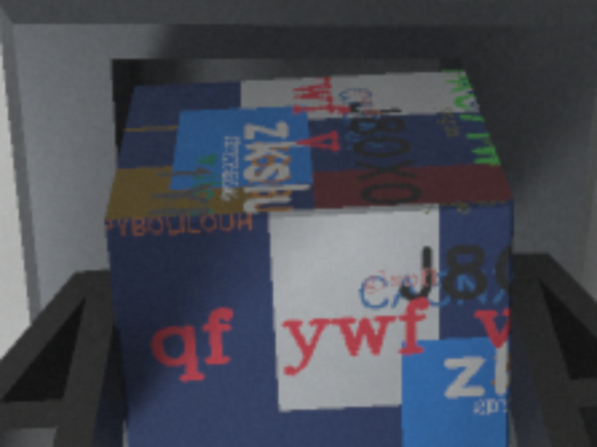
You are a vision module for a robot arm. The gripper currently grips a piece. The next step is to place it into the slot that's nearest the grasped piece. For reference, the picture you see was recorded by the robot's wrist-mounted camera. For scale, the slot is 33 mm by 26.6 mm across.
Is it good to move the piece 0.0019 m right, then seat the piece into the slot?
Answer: Not yet. That move goes the wrong way. Swing the piece's back end 7° away from the camera, pivoting on its leading end. Turn it 3° clockwise, as seen from its back end. Shift the piece 0.0019 m left. Then slide it straight in.
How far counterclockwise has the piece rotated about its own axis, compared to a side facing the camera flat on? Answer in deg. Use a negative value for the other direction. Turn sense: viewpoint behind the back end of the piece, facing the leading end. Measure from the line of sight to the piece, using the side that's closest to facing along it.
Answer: -1
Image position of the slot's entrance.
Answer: [285, 176]
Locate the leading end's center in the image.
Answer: [304, 192]
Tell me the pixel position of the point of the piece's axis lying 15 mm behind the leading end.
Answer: [310, 273]
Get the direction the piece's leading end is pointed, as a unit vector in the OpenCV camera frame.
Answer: [-0.02, -0.35, 0.94]
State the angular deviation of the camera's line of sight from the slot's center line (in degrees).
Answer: 34
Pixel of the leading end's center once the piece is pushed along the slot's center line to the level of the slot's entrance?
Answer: [304, 176]
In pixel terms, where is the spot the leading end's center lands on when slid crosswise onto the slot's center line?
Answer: [285, 193]
